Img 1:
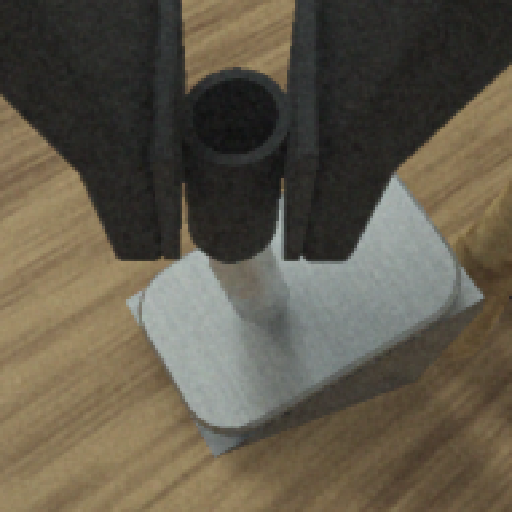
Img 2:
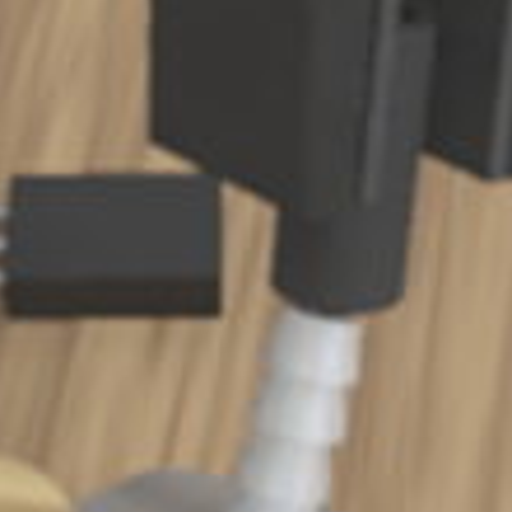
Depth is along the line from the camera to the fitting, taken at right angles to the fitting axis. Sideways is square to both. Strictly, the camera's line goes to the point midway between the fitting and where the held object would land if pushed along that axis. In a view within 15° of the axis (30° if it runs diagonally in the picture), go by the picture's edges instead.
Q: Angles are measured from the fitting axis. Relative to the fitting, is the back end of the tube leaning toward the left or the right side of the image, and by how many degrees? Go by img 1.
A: Toward the right side, 11 degrees

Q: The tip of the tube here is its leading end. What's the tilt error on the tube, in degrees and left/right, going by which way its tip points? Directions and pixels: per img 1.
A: 11° left

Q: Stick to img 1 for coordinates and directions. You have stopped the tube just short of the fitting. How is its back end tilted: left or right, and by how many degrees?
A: Right, 11°

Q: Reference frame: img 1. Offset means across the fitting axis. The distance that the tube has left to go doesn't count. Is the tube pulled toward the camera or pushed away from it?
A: pushed

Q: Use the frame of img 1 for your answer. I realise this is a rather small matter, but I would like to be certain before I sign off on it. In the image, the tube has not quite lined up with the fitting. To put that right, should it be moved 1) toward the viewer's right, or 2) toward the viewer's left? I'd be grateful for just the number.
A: 2

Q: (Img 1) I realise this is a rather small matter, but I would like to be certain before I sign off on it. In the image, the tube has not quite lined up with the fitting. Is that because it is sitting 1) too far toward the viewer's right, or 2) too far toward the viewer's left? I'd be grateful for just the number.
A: 1

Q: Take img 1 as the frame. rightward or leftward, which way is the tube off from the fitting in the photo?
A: rightward
